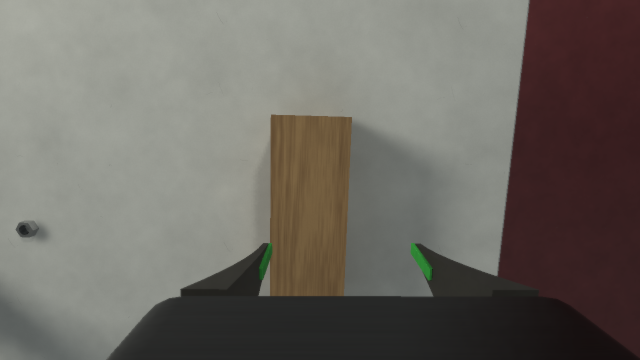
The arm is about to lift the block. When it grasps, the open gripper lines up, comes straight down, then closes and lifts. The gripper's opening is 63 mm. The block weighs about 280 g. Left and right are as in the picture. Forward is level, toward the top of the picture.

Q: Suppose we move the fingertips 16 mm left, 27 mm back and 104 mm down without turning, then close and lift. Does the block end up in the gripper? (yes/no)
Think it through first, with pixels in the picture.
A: Open fingertips: [270, 231] and [353, 231]
Their height above the table: 35 mm
Way in: clear.
The fingers overlap it by 19 mm from their tips.
Width at the pads: 53 mm
Once gripped, the pads press on it head-on.
Weight: about 280 g
Center of mass: [309, 219], 9 mm horizontally from the middle of where it's gripped
The pads can hold that.
Answer: yes

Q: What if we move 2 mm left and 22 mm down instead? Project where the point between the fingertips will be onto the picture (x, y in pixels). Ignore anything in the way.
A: [334, 232]

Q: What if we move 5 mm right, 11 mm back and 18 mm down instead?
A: [349, 255]

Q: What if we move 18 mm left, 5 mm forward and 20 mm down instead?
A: [303, 224]

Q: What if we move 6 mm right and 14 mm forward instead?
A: [354, 217]

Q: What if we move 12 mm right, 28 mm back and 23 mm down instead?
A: [361, 281]

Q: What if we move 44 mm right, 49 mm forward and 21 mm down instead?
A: [429, 137]

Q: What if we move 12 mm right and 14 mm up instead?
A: [371, 259]

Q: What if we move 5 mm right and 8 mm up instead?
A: [354, 254]
